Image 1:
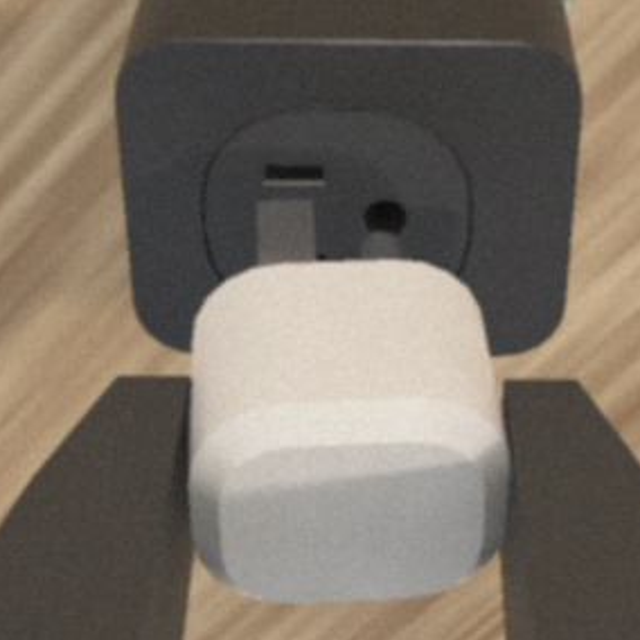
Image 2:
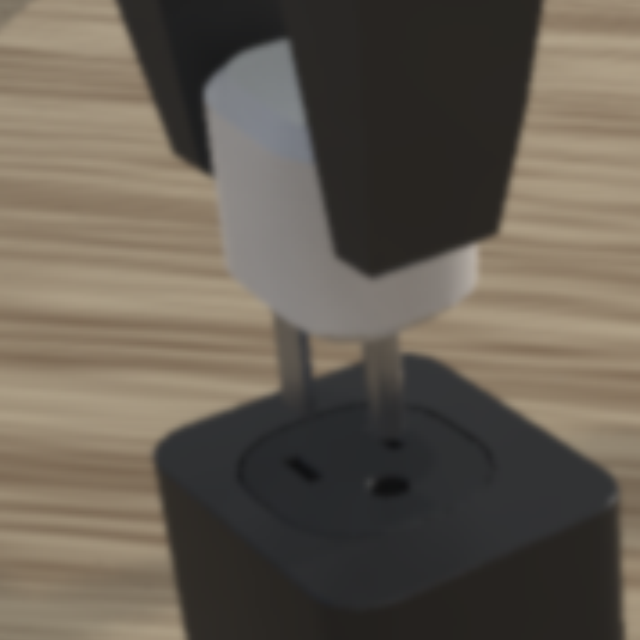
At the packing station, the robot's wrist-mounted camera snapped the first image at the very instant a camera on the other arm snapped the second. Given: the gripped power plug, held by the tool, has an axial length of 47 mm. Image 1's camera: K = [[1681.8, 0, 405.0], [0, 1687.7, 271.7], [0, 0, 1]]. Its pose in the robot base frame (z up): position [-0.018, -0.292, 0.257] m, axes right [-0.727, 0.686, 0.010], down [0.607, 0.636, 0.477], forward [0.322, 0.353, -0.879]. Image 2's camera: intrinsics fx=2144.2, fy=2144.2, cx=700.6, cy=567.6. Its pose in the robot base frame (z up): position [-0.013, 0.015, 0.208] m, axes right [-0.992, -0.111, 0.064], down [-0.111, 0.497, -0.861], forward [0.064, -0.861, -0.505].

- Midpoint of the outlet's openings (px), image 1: [337, 220]
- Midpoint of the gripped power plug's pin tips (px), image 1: [329, 248]
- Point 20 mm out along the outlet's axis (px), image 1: [332, 316]
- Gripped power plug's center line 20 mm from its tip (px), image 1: [338, 352]
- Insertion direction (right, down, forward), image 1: [-0.01, -0.56, 0.83]
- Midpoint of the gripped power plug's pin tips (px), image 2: [362, 412]
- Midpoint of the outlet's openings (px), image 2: [365, 466]
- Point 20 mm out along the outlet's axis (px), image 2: [349, 331]
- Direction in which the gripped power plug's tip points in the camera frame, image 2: [-0.03, 0.79, 0.61]
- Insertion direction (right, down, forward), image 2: [0.01, 0.83, 0.56]
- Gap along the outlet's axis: 7.6 mm
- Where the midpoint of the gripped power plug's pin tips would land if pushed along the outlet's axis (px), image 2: [368, 462]
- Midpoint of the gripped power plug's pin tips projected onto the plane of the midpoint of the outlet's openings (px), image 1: [331, 214]
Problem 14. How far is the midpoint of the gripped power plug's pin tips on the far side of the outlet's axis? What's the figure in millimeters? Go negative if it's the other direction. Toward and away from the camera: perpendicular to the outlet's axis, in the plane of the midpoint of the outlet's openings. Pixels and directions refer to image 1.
-0.9
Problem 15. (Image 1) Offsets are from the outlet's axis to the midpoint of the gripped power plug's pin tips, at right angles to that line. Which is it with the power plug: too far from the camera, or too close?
Too close to the camera, 0.9 mm.
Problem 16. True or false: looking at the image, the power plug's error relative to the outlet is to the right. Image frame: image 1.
False
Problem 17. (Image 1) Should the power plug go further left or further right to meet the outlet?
right
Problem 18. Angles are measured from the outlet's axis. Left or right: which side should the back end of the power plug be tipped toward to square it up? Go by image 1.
Left
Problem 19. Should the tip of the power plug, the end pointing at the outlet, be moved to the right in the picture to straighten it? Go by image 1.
Yes
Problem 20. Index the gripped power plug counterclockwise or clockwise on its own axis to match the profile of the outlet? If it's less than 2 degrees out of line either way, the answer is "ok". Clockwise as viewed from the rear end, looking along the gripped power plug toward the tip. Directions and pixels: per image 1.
ok
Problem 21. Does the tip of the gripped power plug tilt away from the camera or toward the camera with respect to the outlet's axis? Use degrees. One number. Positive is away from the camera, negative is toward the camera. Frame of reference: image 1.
-1
